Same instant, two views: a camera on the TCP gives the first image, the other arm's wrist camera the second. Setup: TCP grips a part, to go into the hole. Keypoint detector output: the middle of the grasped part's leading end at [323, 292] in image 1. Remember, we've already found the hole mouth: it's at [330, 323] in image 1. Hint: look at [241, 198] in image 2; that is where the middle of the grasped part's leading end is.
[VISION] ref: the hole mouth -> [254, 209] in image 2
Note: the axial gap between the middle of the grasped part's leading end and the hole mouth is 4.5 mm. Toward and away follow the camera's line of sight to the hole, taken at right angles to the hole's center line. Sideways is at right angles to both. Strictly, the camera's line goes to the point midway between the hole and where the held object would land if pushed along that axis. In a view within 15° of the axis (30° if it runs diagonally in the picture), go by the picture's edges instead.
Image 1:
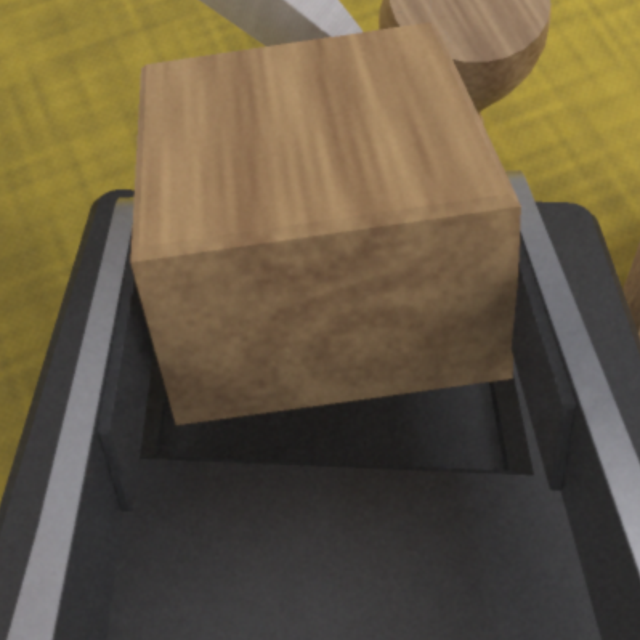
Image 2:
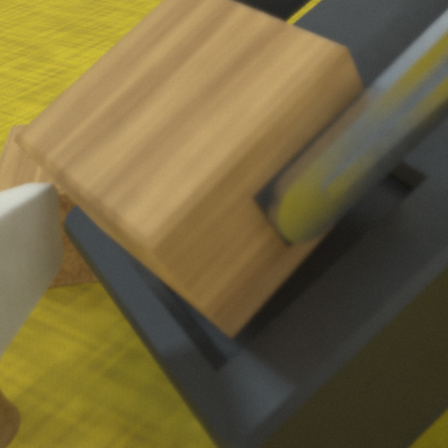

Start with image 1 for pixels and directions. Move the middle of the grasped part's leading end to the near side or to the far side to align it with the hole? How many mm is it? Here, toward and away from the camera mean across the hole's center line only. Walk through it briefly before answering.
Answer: Image 1: leading end at [323, 292], hole at [330, 323]
Image 2: leading end at [241, 198], hole at [254, 209]
Let g be the gap along the axis, d the offset away from image 1's camera, and s the offset to the right in image 1
s ≈ -1.1 mm
In image 1 it looks 3.7 mm out along the axis: 0.71 g + 0.71 d = 3.7
In image 2 it looks -0.6 mm across the axis (right is positive): -0.99 d - 0.1 s = -0.6
Solving: g = 4.5 mm, d = 0.7 mm
Answer: 0.7 mm to the near side

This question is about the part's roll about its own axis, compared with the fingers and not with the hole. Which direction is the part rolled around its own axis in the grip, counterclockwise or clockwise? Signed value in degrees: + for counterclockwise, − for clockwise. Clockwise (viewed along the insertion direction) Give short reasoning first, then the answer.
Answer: Across its leading end, its midline runs from [184, 312] to [463, 273]
Square in the fingers, that would run from [184, 305] to [465, 280]
So it's rolled about 4° counterclockwise
Answer: 4

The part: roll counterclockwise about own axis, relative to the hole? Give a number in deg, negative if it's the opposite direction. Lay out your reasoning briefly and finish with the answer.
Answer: Across its leading end, its midline runs from [184, 312] to [463, 273]
Matched to the hole, that would run from [185, 300] to [466, 284]
So it's rolled about 7° counterclockwise
Answer: 7

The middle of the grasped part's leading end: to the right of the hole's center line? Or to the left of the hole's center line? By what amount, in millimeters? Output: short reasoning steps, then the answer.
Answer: Leading end at [323, 292], hole at [330, 323]
Gap along the axis ≈ 4.5 mm
Pushed straight in, it lands at [322, 319]
Its miss has a component of 8.8 px left
Scale that way ≈ 7.99 px/mm
Offset = 8.8 / 7.99 = 1.1 mm
Answer: 1.1 mm left
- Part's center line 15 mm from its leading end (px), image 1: [312, 197]
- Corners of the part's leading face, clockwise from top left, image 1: [183, 225], [433, 189], [501, 378], [186, 422]
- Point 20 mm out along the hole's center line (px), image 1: [338, 197]
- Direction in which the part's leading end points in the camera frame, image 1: [0.13, 0.78, 0.61]
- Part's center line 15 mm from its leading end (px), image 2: [201, 140]
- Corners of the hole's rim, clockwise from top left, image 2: [121, 234], [281, 98], [411, 180], [220, 355]
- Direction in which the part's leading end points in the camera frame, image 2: [0.32, 0.56, 0.76]
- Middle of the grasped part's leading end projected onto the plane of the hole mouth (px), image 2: [254, 215]
